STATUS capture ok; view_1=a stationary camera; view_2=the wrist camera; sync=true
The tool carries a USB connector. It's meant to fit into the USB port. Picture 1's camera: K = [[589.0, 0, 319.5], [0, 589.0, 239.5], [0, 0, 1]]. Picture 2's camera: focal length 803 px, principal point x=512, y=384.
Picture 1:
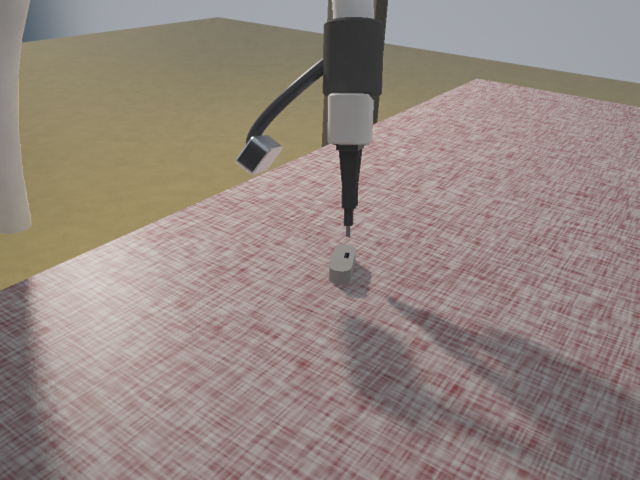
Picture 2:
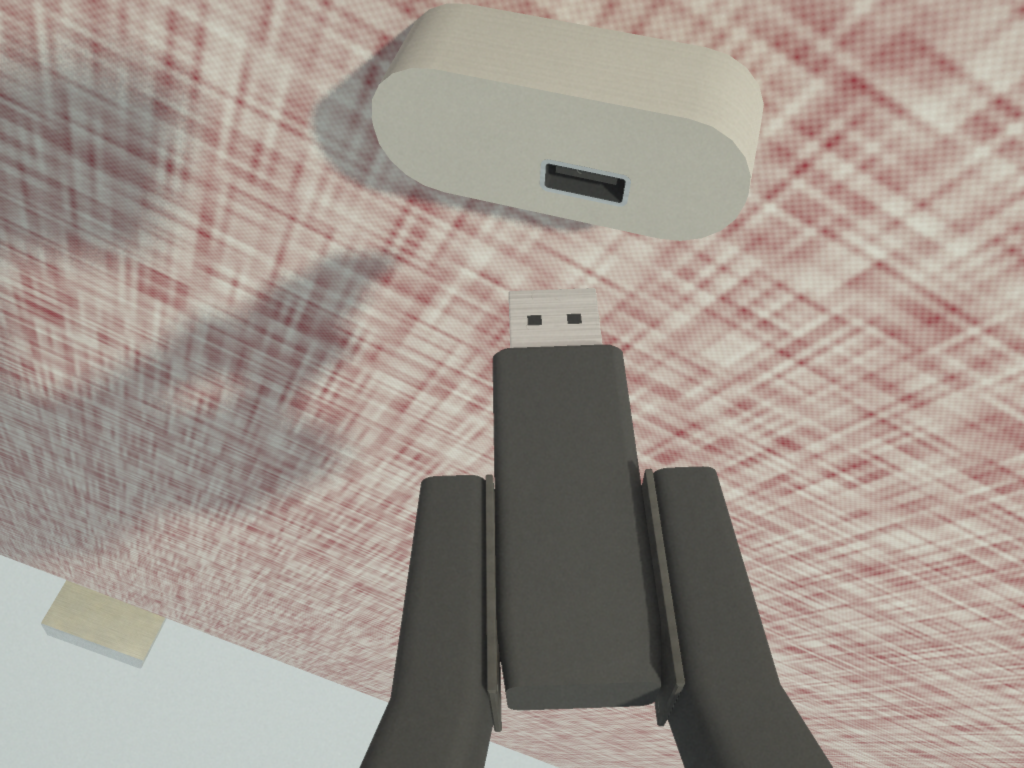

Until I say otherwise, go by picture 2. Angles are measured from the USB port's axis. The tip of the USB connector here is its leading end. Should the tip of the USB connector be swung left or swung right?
It should be swung right.
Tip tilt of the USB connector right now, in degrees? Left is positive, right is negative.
+16°
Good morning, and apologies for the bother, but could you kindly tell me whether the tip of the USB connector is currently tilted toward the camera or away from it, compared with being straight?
Away
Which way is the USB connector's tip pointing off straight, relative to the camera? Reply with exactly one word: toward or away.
away
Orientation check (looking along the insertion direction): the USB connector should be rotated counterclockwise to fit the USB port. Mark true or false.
False
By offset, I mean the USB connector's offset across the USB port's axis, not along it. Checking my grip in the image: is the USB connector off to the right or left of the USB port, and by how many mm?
Right, 0.8 mm
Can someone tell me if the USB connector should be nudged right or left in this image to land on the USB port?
It should be nudged left.
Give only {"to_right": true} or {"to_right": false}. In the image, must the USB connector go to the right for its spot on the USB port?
{"to_right": false}
